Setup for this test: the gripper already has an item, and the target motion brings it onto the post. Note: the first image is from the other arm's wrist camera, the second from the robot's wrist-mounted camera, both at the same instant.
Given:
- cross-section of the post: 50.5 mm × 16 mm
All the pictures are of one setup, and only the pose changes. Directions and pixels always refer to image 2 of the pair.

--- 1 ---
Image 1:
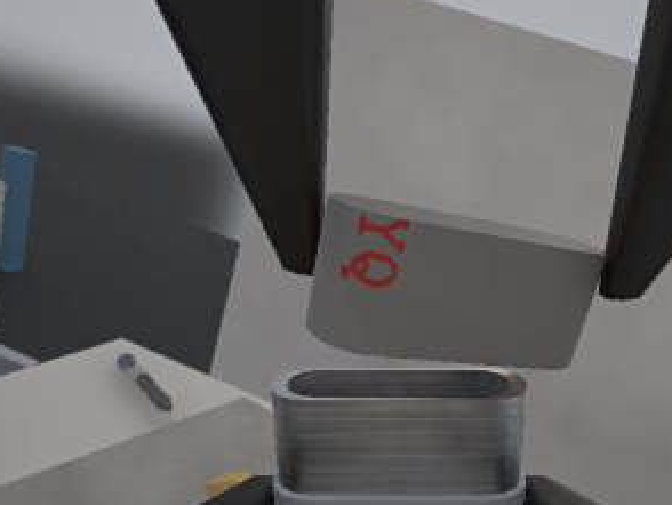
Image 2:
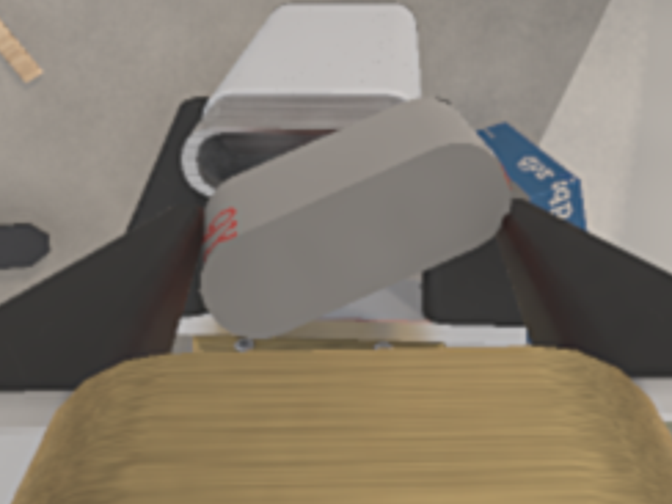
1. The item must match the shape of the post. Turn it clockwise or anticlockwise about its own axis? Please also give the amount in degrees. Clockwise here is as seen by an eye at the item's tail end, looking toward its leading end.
21° clockwise
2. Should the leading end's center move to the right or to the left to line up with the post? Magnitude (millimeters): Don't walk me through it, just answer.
9 mm left
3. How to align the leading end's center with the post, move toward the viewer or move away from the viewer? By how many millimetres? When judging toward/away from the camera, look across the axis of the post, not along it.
2 mm away
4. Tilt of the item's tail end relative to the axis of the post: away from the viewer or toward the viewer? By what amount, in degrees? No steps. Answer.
4° toward
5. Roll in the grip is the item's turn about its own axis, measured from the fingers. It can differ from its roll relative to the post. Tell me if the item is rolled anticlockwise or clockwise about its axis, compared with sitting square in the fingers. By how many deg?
21° anticlockwise
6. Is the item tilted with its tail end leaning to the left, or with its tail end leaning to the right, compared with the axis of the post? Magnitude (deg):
12° right
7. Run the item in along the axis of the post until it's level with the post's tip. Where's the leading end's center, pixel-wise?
[341, 164]

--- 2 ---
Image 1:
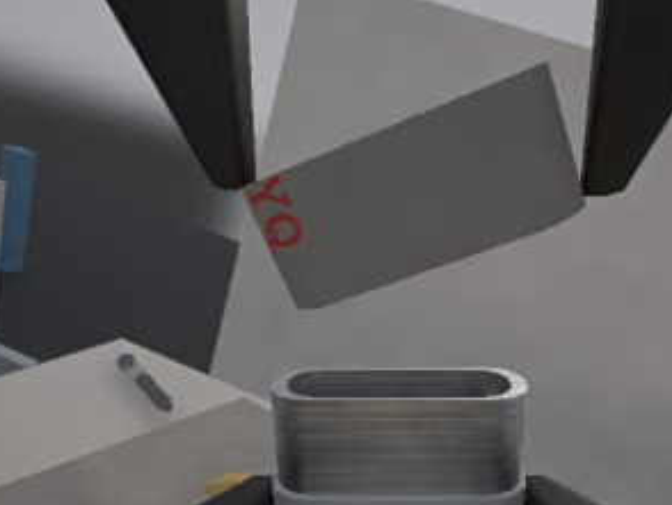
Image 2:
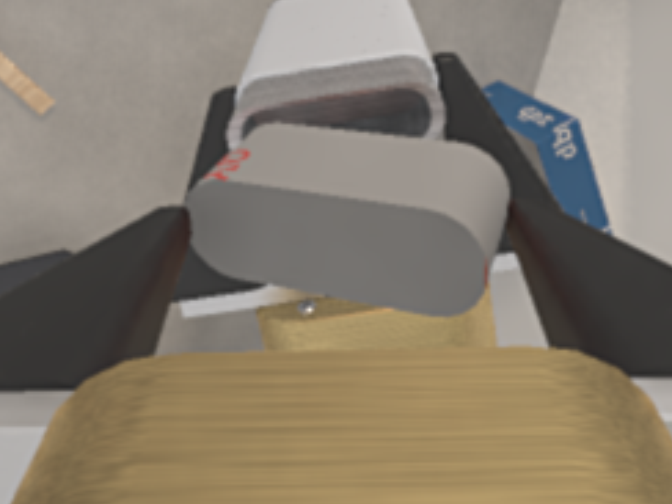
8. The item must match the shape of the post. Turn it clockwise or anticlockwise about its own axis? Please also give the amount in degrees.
7° anticlockwise
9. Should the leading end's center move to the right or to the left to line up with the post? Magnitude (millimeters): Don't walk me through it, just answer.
6 mm left
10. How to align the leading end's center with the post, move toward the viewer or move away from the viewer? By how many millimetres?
1 mm toward
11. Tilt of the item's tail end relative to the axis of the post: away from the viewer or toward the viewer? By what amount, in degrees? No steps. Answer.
4° away
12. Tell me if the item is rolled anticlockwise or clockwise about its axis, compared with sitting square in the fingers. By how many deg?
2° anticlockwise
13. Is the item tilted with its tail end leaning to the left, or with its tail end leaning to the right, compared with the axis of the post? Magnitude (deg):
21° left
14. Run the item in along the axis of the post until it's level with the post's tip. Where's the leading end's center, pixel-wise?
[363, 128]

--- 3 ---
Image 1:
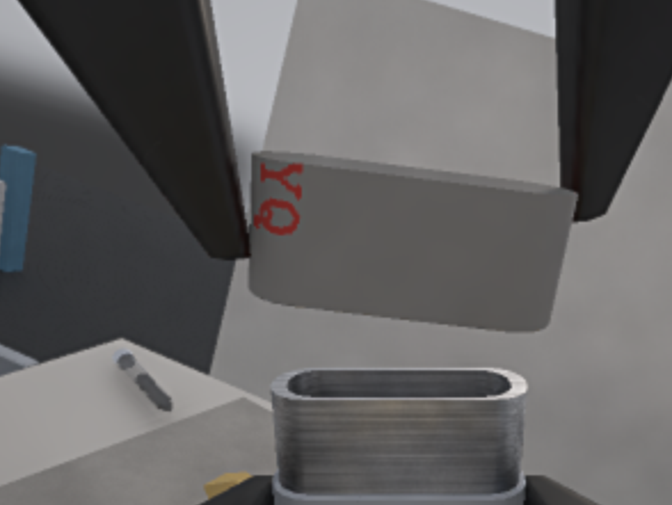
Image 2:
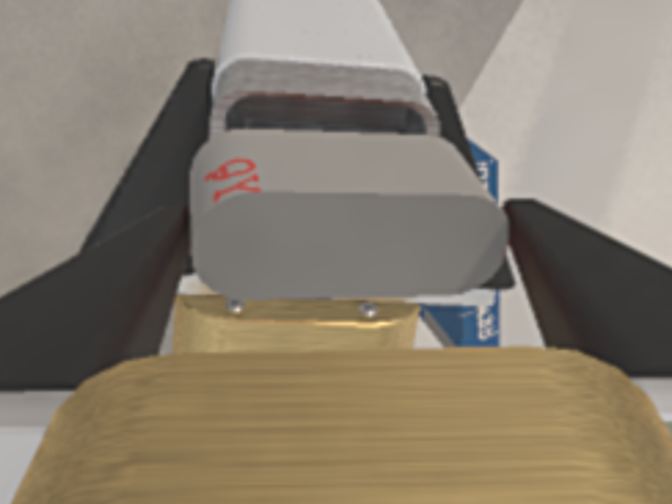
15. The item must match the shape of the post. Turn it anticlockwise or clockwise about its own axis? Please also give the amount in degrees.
1° anticlockwise
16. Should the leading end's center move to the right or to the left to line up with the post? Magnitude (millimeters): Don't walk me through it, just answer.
1 mm right
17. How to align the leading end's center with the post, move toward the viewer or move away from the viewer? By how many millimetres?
3 mm toward
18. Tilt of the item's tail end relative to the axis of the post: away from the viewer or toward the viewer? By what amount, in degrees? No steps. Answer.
3° away
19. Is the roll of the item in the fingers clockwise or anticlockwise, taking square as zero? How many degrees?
9° clockwise
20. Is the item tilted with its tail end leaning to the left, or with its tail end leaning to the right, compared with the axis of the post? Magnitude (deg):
6° right
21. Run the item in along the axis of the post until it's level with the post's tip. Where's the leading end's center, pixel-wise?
[326, 141]

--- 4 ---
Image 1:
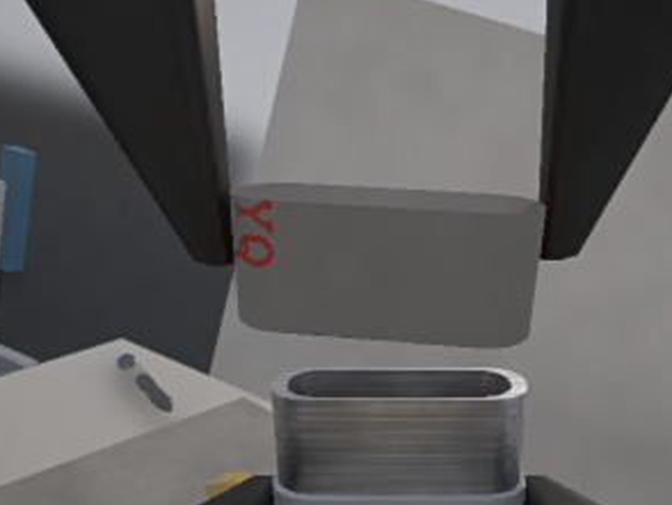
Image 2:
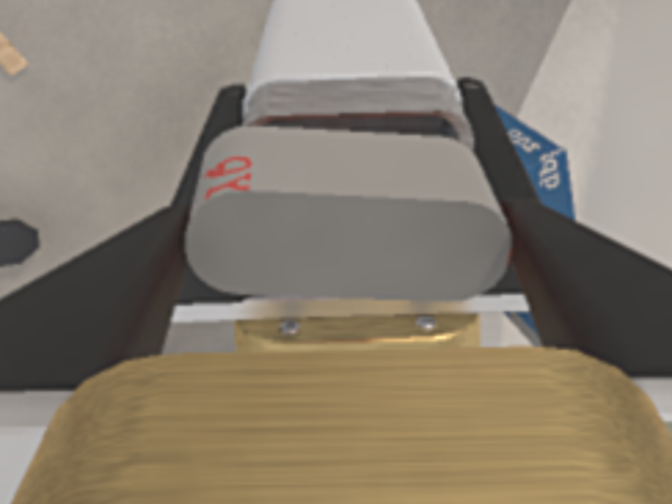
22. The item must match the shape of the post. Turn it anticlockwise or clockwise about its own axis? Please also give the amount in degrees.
7° anticlockwise
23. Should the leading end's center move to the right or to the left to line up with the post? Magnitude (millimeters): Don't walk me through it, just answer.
3 mm right
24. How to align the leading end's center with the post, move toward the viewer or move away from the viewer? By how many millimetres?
0 mm
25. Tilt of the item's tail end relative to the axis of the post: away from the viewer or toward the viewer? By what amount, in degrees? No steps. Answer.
3° away
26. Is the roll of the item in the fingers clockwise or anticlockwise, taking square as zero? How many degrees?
7° clockwise
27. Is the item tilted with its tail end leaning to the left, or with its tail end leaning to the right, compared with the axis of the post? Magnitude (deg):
2° right
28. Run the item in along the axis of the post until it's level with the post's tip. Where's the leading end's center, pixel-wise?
[341, 148]
